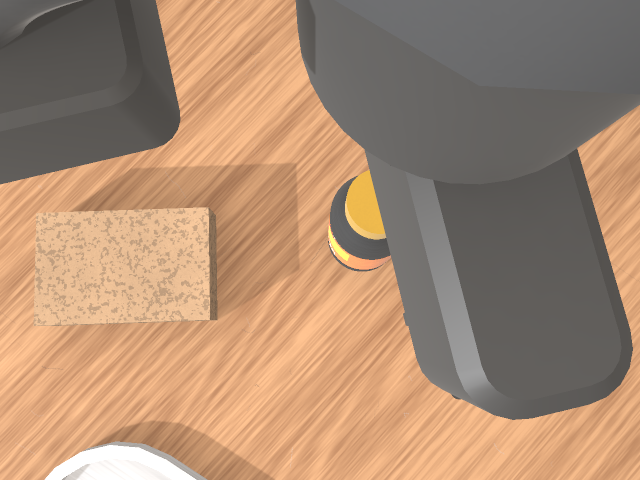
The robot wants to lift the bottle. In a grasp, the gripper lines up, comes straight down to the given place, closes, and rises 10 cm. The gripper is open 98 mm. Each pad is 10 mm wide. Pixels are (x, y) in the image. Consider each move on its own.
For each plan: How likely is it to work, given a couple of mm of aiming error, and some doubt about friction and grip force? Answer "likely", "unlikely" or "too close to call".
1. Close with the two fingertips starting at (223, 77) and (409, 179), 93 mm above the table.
unlikely
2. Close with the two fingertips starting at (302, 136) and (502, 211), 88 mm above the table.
unlikely
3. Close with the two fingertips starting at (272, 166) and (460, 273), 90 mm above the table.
likely
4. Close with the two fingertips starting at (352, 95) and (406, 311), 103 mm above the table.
likely
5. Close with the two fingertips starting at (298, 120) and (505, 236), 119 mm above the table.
unlikely
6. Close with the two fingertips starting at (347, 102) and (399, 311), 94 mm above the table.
likely
